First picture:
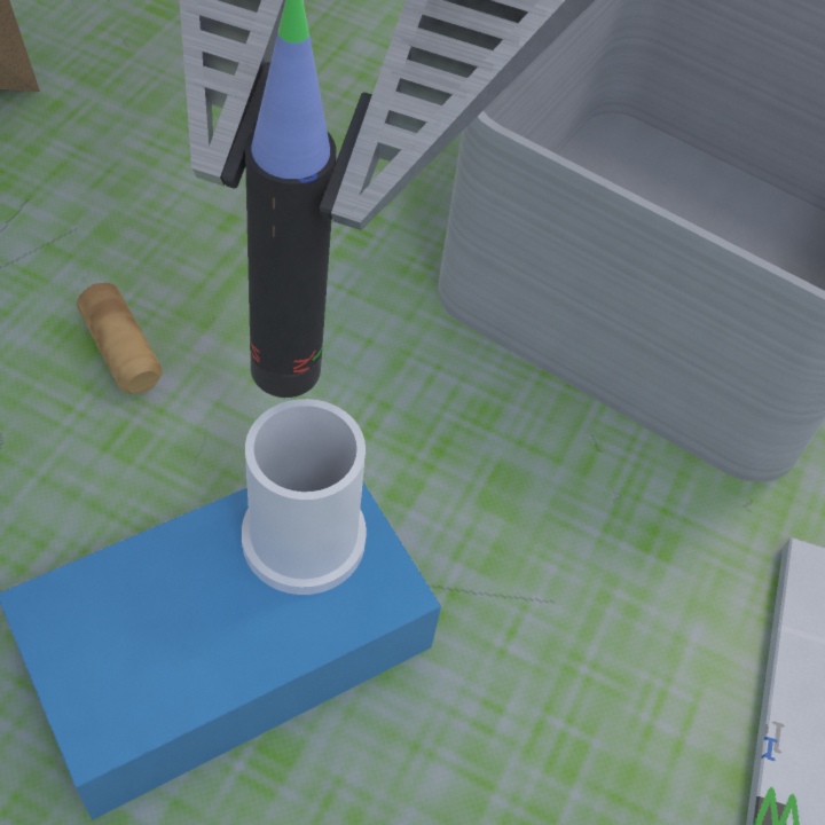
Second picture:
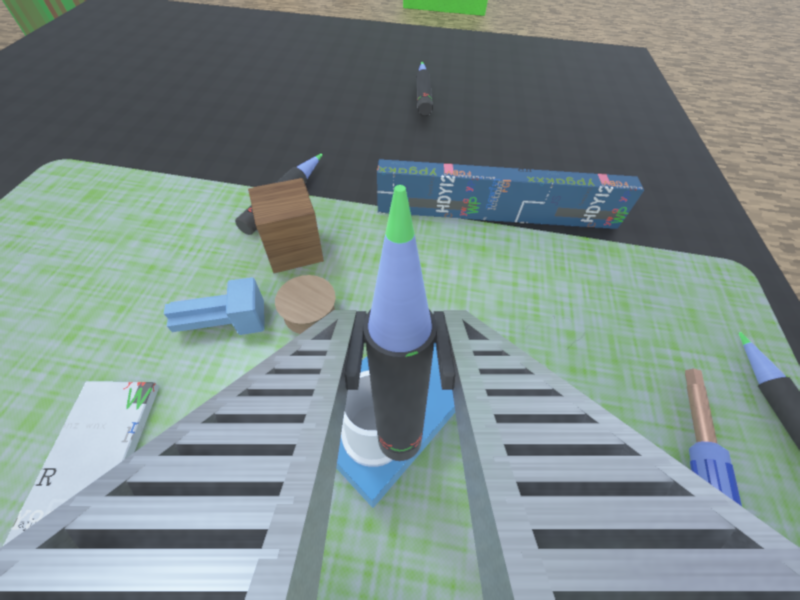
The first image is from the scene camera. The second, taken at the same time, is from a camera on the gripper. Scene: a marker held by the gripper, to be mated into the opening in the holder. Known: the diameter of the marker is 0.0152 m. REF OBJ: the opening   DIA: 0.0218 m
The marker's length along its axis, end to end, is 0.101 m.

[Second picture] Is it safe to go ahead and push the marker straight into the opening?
Not yet. Swing the marker's rear end 3° to the right and 4° toward the viewer, pivoting on its bottom. Move the marker 10.4 mm to the left and 14.7 mm away from the viewer. Then push it straight in.
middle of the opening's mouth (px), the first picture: [305, 447]
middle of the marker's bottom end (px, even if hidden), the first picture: [285, 370]
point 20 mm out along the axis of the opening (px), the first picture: [306, 392]
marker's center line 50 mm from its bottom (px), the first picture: [289, 221]
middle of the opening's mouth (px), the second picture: [372, 401]
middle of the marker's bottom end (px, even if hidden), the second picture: [400, 439]
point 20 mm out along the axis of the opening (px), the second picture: [371, 379]
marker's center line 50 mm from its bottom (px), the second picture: [400, 368]
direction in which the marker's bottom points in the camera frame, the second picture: [0.00, 0.63, 0.78]
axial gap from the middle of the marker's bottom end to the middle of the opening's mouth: 4.0 mm
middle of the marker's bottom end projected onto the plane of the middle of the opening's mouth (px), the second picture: [399, 442]
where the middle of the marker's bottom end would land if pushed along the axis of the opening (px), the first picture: [285, 381]

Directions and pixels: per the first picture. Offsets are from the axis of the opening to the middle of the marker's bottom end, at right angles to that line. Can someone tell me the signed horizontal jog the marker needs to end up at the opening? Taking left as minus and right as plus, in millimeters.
+4.3 mm

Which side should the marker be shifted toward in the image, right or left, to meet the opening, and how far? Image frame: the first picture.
Right, 4.3 mm
